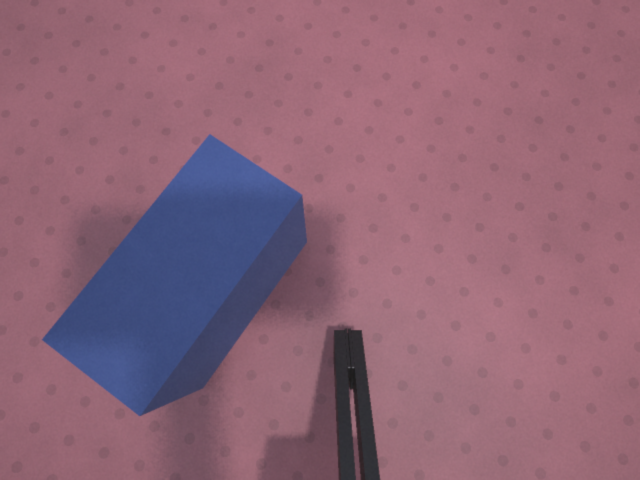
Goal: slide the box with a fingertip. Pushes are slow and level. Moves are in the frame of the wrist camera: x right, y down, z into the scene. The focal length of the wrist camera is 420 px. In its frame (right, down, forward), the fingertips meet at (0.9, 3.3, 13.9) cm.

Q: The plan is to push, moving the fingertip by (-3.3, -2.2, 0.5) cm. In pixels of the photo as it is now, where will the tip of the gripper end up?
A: (251, 271)

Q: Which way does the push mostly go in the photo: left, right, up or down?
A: left

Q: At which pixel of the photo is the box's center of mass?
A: (206, 279)

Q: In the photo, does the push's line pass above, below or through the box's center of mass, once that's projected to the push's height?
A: Above it

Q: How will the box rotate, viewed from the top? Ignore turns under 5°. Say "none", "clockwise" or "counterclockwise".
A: counterclockwise
